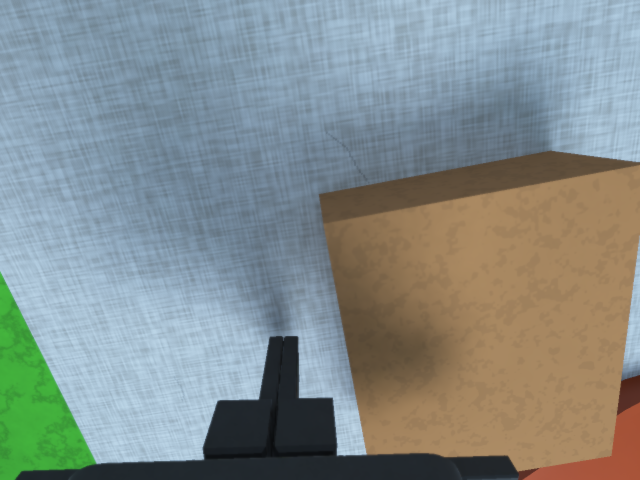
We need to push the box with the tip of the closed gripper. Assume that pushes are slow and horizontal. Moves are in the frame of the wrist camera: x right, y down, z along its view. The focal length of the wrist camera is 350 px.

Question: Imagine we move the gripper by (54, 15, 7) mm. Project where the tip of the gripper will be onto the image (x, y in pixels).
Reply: (413, 387)

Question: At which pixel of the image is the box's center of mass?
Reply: (462, 322)

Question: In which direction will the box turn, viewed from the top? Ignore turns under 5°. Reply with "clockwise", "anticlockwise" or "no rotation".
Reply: anticlockwise

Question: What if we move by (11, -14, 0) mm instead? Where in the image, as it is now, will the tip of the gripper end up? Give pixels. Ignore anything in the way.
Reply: (311, 323)
